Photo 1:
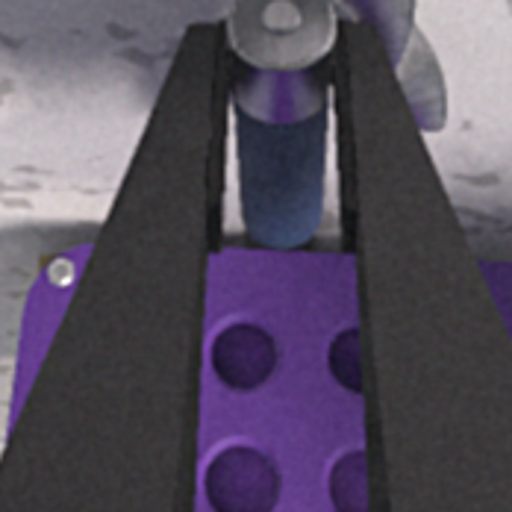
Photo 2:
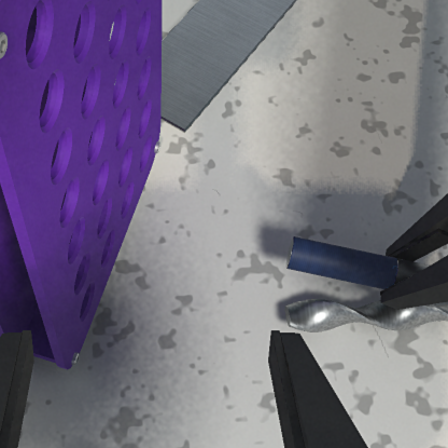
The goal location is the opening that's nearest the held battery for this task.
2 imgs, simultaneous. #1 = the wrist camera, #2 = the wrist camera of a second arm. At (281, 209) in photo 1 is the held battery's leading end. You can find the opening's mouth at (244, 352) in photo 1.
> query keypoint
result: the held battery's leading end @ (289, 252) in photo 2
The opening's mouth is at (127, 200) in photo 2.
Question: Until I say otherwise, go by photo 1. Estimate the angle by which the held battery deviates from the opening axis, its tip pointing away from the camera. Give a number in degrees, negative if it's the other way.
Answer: -1
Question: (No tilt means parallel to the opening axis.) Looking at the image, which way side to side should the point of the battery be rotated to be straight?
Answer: Left
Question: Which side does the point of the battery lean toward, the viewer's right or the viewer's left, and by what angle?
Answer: The viewer's right, 6°
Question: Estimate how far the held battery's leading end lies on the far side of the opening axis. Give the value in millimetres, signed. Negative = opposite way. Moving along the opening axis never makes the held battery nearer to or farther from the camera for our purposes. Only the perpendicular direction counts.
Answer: 3.4
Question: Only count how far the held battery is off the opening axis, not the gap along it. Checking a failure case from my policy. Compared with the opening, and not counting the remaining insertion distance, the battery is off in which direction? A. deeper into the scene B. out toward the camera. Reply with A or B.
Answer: A
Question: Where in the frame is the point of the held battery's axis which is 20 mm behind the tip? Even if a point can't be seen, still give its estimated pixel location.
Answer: (281, 135)
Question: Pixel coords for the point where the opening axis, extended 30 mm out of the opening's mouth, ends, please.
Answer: (259, 294)
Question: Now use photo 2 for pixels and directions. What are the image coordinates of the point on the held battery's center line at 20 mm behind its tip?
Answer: (351, 265)
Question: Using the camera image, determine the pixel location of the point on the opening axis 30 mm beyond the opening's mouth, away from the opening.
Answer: (216, 224)
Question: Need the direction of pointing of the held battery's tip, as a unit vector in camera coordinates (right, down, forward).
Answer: [-0.98, -0.21, 0.06]
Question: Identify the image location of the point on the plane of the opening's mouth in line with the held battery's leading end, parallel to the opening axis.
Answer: (127, 207)
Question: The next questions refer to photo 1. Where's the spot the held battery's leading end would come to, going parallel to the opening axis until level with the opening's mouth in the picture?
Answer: (249, 331)
